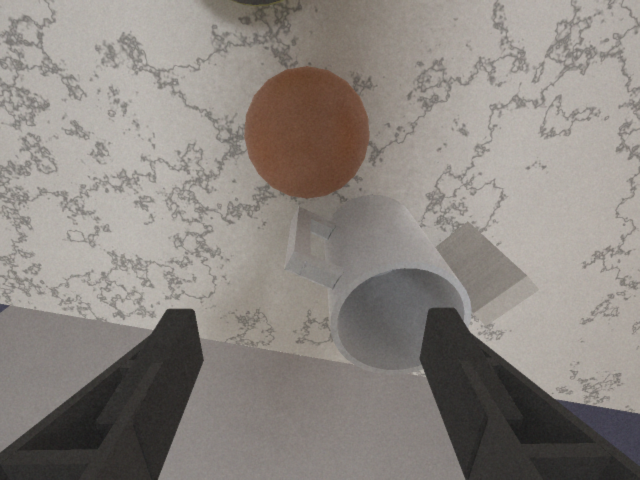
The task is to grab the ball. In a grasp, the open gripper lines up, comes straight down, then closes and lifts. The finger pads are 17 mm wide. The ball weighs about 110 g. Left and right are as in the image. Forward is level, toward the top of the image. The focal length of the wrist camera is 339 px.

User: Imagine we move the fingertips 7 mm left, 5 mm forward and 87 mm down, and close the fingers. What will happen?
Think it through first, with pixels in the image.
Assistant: Open fingertips: (236, 212) and (362, 213)
Their height above the table: 71 mm
Way in: clear.
Between the pads: nothing. They close 11 mm short of it.
Answer: The fingers miss it, and close on air.

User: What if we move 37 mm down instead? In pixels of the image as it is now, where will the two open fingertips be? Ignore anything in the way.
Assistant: (228, 269) and (395, 269)

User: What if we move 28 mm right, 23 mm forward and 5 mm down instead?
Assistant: (294, 255) and (527, 255)

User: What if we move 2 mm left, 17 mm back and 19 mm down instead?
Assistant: (217, 336) and (396, 335)

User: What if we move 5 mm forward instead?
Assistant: (197, 322) and (425, 321)

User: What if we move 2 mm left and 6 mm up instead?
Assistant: (187, 351) and (423, 349)

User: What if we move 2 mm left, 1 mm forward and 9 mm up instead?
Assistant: (181, 358) and (425, 356)

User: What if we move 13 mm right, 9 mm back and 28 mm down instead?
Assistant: (261, 302) and (432, 301)

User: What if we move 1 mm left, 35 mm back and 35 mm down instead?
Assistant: (234, 342) and (386, 341)
